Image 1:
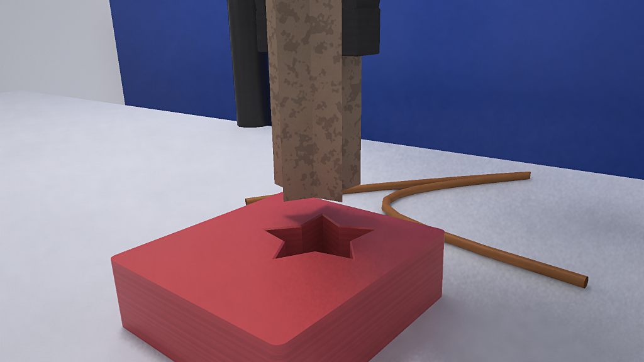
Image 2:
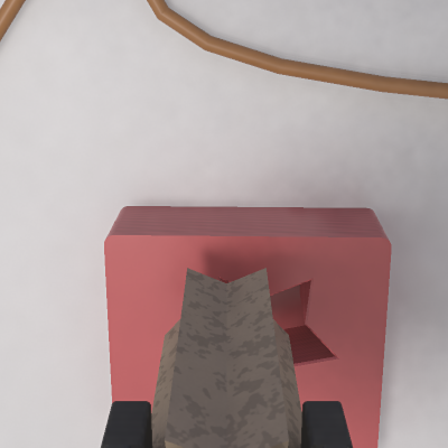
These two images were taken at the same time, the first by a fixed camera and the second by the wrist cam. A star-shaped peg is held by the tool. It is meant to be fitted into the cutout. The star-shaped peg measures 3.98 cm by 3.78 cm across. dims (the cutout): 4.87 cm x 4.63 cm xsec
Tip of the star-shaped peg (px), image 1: (316, 188)
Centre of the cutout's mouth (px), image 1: (317, 236)
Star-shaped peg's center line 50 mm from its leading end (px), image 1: (313, 75)
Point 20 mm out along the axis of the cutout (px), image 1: (316, 190)
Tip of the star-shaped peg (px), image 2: (226, 316)
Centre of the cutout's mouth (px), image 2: (265, 336)
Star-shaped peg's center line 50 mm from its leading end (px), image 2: (226, 410)
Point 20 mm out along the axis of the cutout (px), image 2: (266, 367)
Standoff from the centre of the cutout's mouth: 15 mm
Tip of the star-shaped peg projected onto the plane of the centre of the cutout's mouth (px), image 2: (227, 296)
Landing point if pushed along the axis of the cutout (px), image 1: (317, 219)
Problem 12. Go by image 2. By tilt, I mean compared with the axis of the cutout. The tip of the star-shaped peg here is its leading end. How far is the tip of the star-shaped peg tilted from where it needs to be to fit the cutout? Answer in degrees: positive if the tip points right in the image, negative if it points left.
-2°
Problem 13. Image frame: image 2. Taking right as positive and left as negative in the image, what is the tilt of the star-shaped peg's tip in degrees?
-2°
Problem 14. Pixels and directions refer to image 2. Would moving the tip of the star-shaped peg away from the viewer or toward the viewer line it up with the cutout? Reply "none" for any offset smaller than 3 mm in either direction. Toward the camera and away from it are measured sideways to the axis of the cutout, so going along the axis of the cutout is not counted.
Away
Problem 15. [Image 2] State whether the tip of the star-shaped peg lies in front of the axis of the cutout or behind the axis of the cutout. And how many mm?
In front, 15 mm
